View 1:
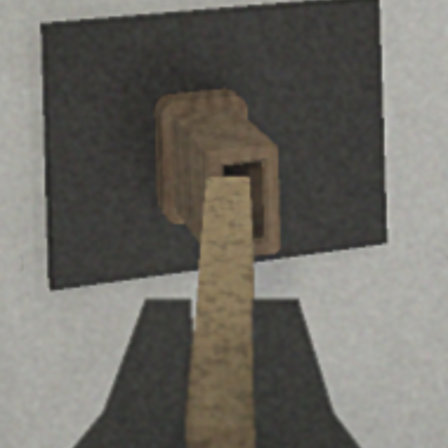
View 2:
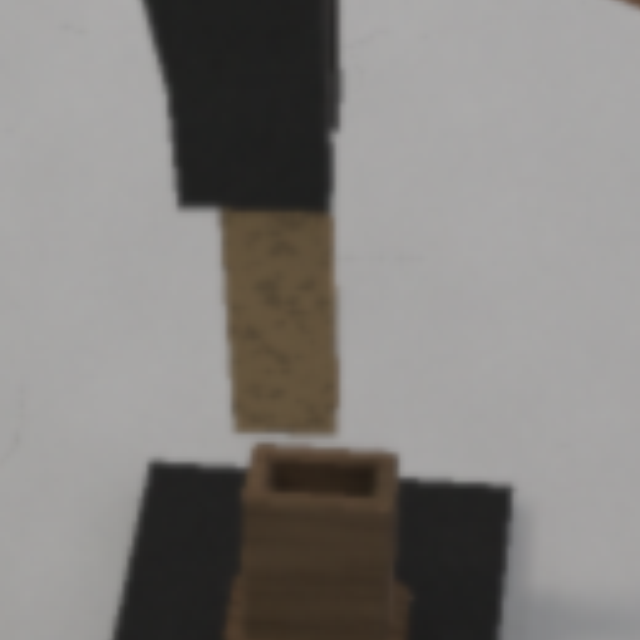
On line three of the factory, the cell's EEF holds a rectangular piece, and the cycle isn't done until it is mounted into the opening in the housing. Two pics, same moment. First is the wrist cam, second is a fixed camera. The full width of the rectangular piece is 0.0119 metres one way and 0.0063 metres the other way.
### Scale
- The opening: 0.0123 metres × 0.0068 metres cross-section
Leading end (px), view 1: (230, 217)
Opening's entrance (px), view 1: (244, 203)
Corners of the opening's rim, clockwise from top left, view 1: (223, 167), (263, 162), (265, 238), (226, 244)
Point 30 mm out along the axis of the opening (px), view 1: (319, 286)
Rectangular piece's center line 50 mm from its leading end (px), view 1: (225, 406)
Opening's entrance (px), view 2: (321, 474)
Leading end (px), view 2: (286, 412)
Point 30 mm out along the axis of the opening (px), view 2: (327, 261)
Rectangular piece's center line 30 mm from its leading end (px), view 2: (278, 250)
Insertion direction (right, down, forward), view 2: [-0.02, 0.82, 0.58]
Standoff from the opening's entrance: 13.3 mm
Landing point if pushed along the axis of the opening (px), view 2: (284, 505)
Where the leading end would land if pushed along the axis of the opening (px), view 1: (203, 185)
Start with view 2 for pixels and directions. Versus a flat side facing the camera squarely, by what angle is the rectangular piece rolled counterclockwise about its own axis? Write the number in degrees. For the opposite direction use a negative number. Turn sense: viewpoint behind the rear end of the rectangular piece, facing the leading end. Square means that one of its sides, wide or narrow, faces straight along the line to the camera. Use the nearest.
-6.3
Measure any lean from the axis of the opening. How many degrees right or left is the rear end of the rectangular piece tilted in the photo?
2.3° left.
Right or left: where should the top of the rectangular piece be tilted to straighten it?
right
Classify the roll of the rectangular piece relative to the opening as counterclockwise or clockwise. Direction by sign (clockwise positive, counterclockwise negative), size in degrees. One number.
-1.3
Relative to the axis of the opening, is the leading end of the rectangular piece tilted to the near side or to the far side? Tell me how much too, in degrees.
Far side, 19.1 deg
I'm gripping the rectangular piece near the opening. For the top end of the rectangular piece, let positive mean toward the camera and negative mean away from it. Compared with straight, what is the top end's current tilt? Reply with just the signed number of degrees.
19.1
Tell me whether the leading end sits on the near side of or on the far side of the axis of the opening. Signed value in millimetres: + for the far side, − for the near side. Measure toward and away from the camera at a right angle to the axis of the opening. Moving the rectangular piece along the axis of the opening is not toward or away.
-6.6
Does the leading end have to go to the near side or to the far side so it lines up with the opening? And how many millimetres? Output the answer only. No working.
Far side, 6.6 mm
